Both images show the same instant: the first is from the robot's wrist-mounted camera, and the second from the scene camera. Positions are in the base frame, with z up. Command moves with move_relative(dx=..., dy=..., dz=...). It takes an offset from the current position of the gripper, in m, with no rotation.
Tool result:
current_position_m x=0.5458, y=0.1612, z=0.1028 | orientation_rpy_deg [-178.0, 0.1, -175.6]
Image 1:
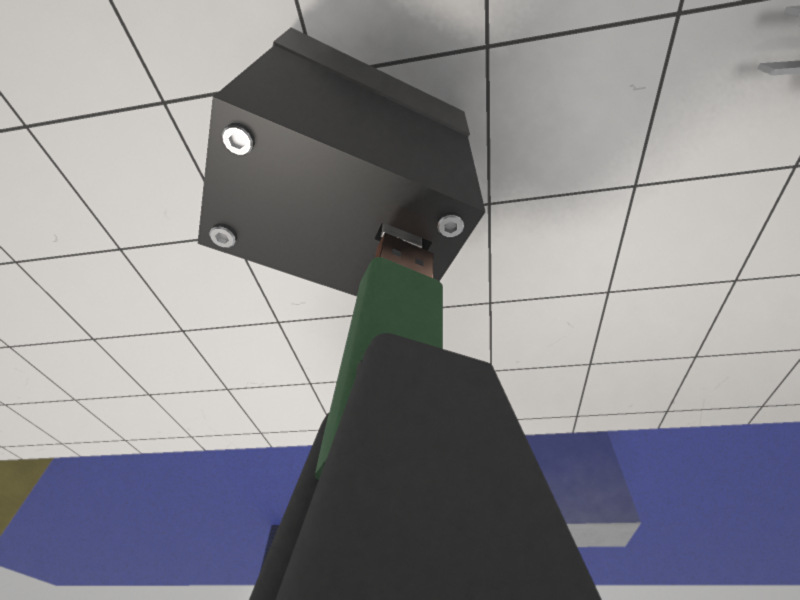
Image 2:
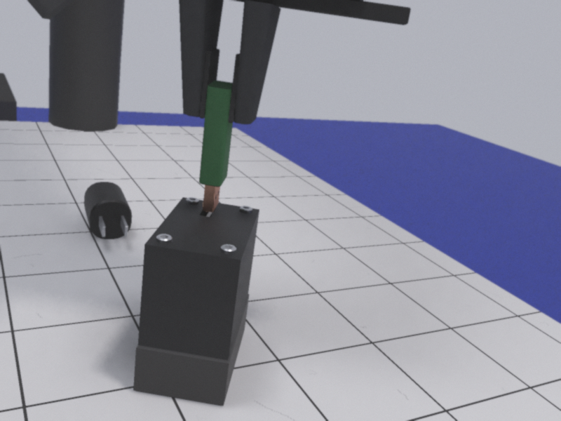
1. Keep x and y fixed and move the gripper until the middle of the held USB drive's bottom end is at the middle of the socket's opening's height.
move_relative(dx=0.0000, dy=0.0000, dz=-0.0019)

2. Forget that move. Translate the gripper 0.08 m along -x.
move_relative(dx=-0.0800, dy=0.0000, dz=0.0000)
